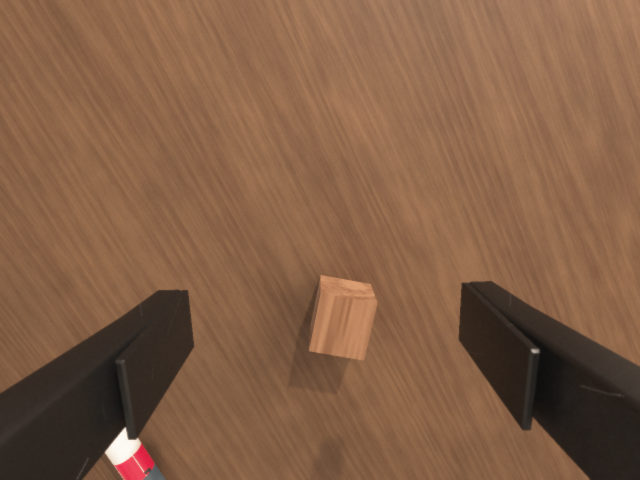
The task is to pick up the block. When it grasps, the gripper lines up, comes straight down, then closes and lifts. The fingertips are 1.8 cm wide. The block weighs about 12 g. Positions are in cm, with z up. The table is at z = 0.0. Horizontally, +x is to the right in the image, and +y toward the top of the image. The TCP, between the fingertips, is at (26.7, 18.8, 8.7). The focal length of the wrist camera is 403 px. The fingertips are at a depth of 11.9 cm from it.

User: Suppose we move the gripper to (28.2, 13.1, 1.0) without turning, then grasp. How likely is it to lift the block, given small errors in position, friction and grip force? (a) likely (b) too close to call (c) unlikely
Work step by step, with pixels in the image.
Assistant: Open fingertips: (276, 357) and (430, 353)
Their height above the table: 1.0 cm
Way in: clear.
The fingers overlap it by 1.6 cm from their tips.
They meet a corner or a slope.
That's too steep for friction to hold.
Answer: c
